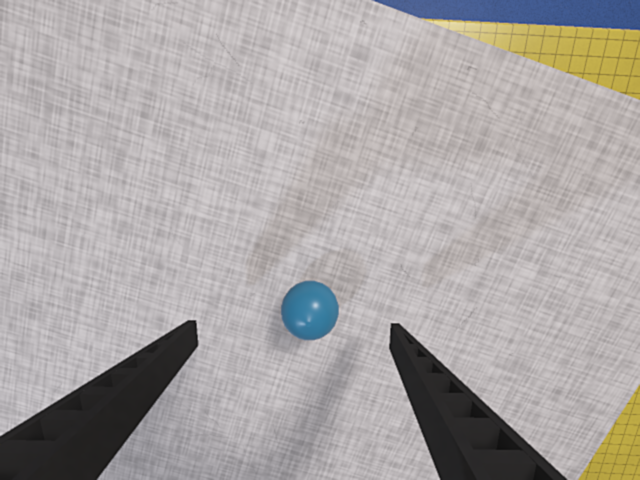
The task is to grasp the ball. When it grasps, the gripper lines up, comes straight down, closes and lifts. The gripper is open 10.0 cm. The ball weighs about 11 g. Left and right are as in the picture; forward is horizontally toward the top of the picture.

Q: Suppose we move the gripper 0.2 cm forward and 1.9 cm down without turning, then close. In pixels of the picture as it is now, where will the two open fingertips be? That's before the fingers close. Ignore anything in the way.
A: [212, 312] and [381, 314]

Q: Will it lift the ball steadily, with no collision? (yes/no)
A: yes

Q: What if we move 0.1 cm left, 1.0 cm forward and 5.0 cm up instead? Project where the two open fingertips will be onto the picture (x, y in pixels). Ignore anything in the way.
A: [119, 388] and [427, 393]

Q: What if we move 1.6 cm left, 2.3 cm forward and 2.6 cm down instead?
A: [187, 274] and [353, 276]

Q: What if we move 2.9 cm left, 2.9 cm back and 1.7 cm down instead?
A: [167, 361] and [331, 363]

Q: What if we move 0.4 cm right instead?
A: [205, 332] and [397, 335]
